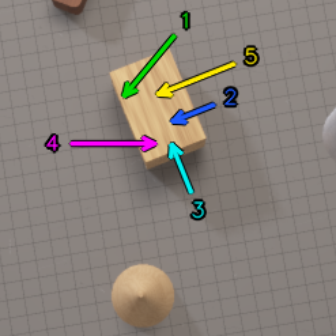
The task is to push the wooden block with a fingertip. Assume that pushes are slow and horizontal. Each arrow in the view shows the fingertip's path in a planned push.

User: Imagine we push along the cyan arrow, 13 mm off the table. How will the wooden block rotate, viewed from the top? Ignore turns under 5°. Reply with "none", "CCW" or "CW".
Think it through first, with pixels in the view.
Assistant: The push goes from (191, 191) to (171, 145).
In the view, it goes mostly up.
The center of mass is at (158, 110).
The push's line passes through the center of mass.
Pushing up, through the center of mass, slides it with almost no turn.
Answer: none
